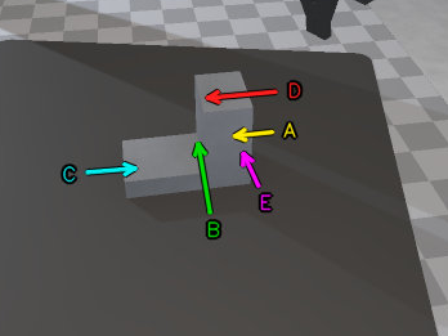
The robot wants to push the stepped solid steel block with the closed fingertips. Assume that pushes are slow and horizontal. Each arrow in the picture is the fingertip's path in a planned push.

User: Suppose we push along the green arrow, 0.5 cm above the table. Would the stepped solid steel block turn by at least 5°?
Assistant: Yes.
